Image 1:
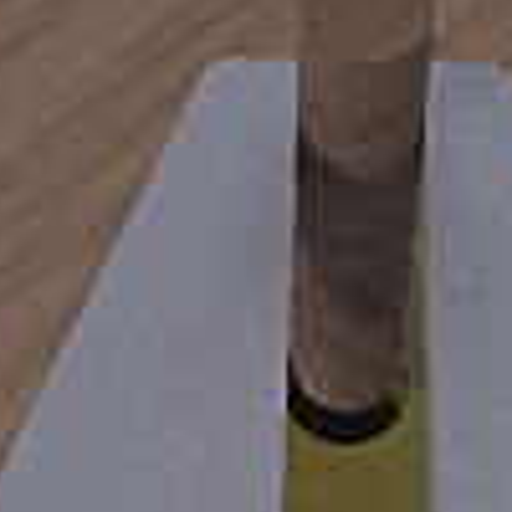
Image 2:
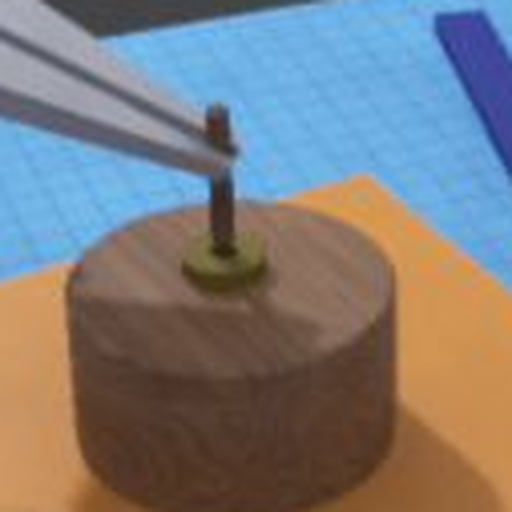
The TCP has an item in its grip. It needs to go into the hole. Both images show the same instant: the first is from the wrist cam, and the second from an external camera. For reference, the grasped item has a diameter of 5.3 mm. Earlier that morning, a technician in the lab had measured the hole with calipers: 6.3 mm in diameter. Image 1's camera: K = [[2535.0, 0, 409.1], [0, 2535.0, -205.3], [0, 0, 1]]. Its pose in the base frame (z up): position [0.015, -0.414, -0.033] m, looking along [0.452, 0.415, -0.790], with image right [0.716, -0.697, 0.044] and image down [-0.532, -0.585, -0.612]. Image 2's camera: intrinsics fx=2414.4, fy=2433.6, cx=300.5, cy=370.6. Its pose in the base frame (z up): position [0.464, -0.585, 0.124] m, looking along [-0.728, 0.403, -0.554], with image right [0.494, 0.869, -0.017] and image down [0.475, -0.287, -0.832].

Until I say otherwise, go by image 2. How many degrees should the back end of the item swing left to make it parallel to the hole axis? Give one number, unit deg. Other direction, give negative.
0

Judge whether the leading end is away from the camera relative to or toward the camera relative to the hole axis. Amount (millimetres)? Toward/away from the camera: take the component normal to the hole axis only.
0.0 mm
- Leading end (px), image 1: x=347, y=360
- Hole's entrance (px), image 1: x=345, y=385
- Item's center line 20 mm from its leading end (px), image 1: x=358, y=154
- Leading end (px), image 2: x=222, y=239
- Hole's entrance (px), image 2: x=223, y=250
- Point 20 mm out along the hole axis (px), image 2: x=220, y=170
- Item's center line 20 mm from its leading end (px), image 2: x=219, y=158
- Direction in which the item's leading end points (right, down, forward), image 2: [0.02, 0.83, 0.55]
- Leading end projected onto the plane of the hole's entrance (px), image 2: x=223, y=250
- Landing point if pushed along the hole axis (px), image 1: x=345, y=386
